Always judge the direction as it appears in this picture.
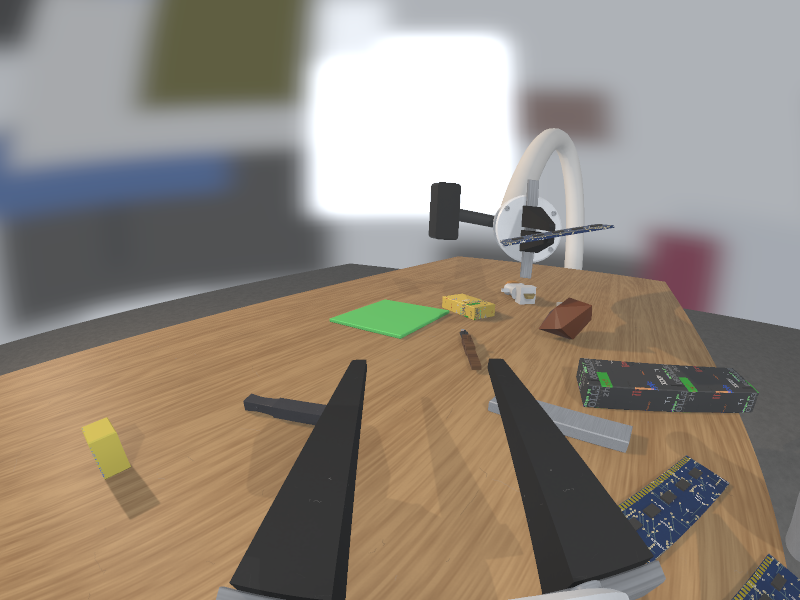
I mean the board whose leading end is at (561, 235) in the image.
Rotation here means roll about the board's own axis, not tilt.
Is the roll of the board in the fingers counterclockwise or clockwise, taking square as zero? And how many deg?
15° counterclockwise

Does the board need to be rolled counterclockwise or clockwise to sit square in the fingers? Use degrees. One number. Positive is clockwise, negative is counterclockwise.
+15
